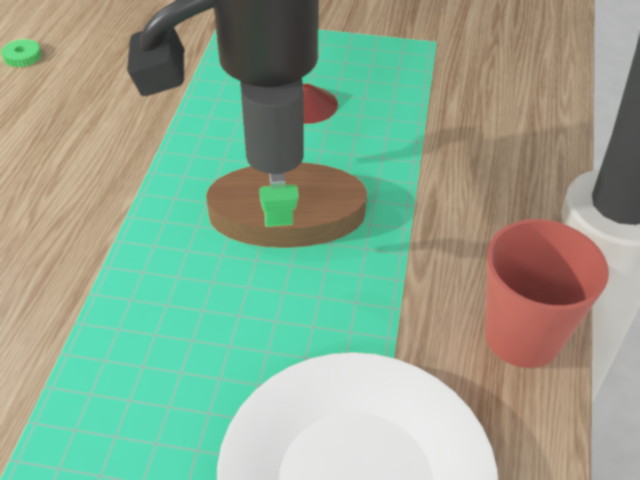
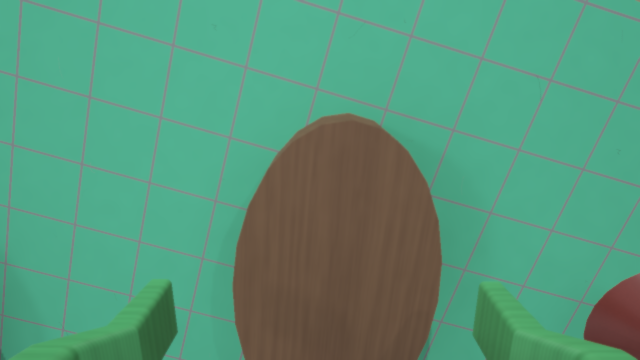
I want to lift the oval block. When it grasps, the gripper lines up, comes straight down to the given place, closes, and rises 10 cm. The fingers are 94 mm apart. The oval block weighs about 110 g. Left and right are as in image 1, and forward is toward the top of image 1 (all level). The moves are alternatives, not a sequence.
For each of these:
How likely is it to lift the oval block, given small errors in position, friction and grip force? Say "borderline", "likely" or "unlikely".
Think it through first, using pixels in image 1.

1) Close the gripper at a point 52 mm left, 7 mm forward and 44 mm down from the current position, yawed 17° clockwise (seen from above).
Open fingertips: (197, 251) and (228, 172)
Their height above the table: 2 mm
Way in: clear.
The fingers overlap it by 21 mm from their tips.
They meet a corner or a slope.
That's too steep for friction to hold.
Answer: unlikely

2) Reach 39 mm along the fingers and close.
Open fingertips: (271, 173) and (280, 254)
Their height above the table: 7 mm
Way in: clear.
The fingers overlap it by 16 mm from their tips.
Width at the pads: 78 mm
Once gripped, the pads press on it head-on.
Weight: about 110 g
Center of mass: (287, 203), 10 mm horizontally from the middle of where it's gripped
The pads can hold that.
Answer: likely

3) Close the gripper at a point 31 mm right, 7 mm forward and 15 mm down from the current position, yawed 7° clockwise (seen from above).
Open fingertips: (312, 227) and (314, 147)
Their height above the table: 31 mm
Way in: clear.
Between the pads: nothing. They close 8 mm short of it.
Answer: unlikely

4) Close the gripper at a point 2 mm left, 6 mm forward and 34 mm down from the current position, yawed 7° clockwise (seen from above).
Open fingertips: (270, 244) and (275, 164)
Their height above the table: 13 mm
Way in: clear.
The fingers overlap it by 10 mm from their tips.
Width at the pads: 77 mm
Once gripped, the pads press on it about 5° from head-on.
Weight: about 110 g
Center of mass: (287, 203), 12 mm horizontally from the middle of where it's gripped
The pads can hold that.
Answer: likely

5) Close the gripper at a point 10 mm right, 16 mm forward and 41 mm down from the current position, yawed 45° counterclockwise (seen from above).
Open fingertips: (247, 175) and (332, 225)
Their height above the table: 5 mm
Way in: a finger hits the oval block at (326, 216).
Answer: unlikely
